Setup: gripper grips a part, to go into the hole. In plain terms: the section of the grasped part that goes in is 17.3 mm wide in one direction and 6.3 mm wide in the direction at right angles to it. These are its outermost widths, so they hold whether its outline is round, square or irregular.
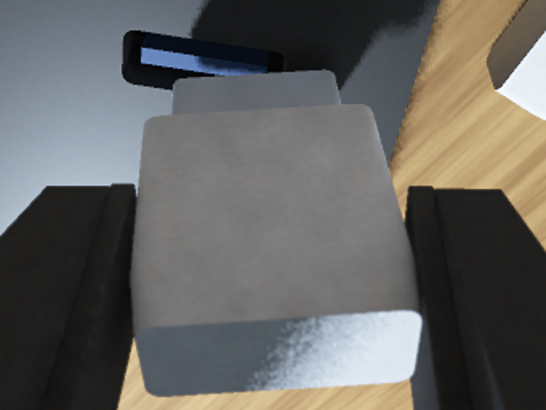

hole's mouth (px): (203, 68)
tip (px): (254, 98)
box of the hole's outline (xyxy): [121, 28, 288, 106]
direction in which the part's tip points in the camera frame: [-0.05, -0.67, 0.74]
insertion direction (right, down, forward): [0.06, -0.66, 0.75]
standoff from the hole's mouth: 3 mm
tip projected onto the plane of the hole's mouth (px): (256, 85)
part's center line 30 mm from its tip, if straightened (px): (232, 299)
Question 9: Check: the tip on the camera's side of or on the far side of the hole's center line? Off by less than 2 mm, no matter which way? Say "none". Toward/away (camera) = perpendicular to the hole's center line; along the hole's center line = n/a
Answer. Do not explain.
none
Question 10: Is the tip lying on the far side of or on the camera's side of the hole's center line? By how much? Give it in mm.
far side, 1 mm
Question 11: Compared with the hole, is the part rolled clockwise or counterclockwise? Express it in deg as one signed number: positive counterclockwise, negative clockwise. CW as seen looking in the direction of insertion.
10
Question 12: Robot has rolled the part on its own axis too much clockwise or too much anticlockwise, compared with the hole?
anticlockwise
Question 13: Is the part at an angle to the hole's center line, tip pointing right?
no
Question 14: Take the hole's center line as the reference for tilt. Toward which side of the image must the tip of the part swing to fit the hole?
Right
